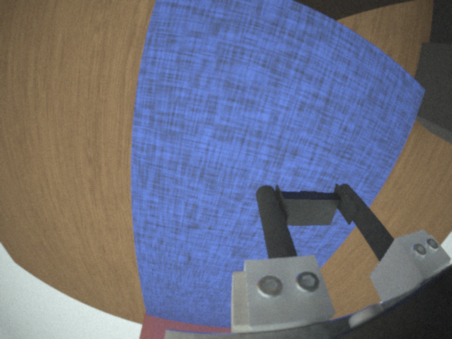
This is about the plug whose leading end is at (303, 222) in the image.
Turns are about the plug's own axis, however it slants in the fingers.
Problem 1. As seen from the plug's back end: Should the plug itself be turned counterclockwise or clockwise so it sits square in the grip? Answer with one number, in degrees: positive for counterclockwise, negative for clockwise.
+5.7
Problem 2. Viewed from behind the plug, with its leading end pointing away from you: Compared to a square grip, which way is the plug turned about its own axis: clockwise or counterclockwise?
clockwise
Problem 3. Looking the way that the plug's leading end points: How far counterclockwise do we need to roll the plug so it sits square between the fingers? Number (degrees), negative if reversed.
+5.7
